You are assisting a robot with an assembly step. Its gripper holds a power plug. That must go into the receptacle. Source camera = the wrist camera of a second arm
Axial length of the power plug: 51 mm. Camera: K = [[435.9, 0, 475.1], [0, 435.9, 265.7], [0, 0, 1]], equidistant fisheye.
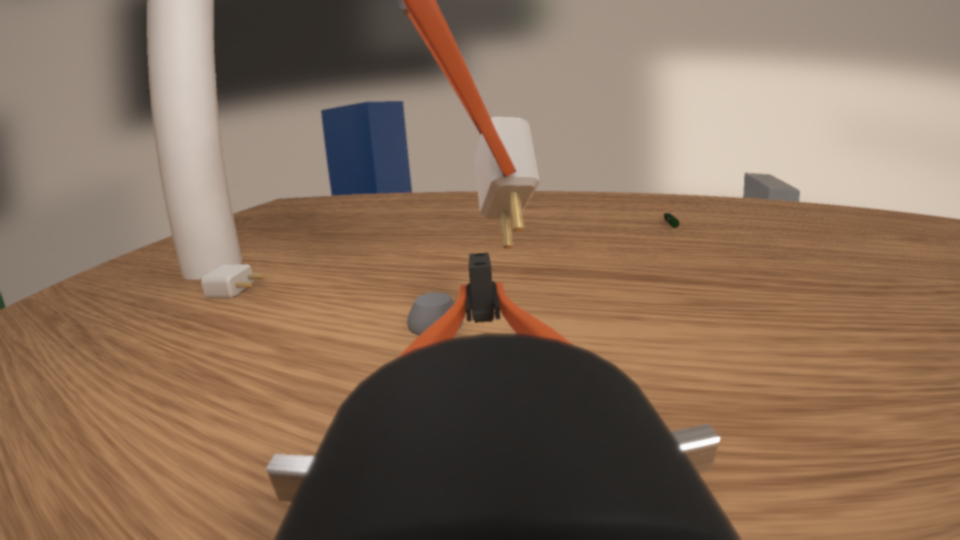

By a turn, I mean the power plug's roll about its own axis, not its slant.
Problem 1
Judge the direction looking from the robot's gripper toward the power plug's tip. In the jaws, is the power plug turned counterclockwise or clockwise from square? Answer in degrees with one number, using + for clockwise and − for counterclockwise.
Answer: -14
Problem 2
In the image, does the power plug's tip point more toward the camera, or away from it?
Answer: toward
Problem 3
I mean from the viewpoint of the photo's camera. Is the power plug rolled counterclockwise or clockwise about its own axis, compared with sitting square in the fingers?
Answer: clockwise
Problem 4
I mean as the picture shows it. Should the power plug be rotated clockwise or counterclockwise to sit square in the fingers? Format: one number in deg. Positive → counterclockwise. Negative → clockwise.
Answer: 14
